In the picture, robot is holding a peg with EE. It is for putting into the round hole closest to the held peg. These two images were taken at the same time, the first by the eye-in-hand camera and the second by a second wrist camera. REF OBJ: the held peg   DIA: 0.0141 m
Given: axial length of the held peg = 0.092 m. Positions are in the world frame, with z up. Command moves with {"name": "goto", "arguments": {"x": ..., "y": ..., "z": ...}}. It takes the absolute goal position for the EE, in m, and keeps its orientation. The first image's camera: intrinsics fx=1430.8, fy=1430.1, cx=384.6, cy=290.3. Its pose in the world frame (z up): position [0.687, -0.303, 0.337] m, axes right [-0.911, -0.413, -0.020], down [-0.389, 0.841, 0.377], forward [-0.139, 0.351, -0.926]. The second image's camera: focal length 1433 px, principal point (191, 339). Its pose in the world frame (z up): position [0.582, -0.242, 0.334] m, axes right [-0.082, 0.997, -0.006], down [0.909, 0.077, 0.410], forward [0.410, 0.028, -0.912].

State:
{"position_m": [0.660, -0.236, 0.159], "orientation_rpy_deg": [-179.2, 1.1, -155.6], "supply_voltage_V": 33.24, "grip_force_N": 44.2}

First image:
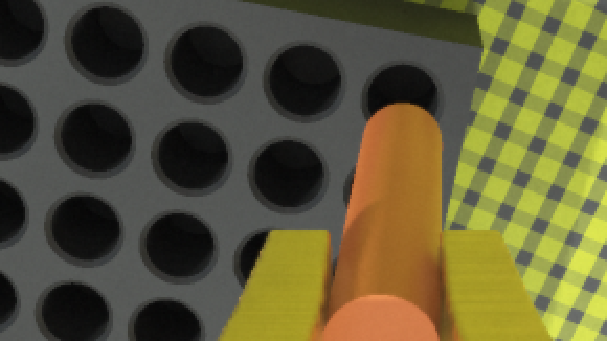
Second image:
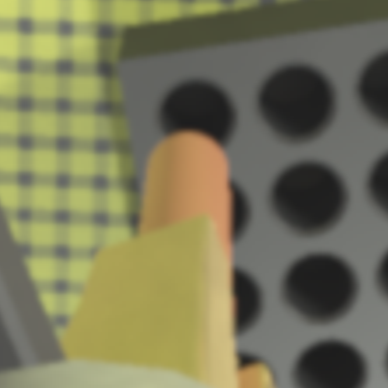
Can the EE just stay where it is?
{"name": "goto", "arguments": {"x": 0.660, "y": -0.236, "z": 0.159}}
